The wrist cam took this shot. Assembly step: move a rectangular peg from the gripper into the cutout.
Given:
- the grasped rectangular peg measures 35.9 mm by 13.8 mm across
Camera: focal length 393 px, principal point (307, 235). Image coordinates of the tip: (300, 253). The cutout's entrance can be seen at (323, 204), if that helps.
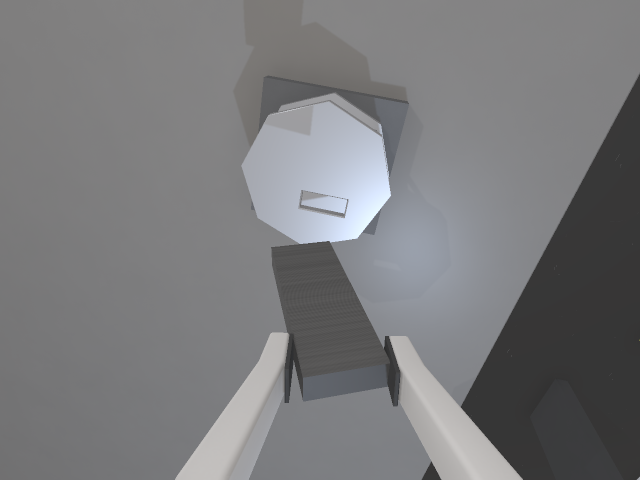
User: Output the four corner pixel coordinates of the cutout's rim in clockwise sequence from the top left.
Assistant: (302, 191), (347, 200), (343, 217), (299, 208)
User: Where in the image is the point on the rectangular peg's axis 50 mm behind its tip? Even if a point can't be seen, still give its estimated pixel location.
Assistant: (319, 304)
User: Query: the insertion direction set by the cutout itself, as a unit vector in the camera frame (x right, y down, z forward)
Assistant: [0.15, -0.44, 0.88]
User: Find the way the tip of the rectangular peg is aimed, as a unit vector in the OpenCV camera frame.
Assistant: [-0.20, -0.48, 0.85]
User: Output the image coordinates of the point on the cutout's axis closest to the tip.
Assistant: (307, 257)
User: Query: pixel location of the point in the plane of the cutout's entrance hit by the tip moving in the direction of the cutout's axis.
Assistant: (318, 201)
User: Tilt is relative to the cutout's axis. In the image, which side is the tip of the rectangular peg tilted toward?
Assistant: Left
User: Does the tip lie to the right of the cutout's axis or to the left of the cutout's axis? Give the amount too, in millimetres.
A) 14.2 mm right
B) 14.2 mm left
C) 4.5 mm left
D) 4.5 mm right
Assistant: C
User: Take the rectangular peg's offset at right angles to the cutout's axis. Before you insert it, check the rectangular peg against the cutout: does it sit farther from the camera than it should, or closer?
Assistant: Closer
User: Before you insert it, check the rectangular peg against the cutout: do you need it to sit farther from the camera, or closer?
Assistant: Farther
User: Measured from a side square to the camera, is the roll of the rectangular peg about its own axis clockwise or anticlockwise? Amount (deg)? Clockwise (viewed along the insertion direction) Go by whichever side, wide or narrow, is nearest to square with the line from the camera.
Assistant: Clockwise, 16°
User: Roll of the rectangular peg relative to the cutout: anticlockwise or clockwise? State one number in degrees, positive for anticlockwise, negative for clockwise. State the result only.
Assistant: 9
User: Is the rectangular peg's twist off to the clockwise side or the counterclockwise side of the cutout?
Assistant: counterclockwise
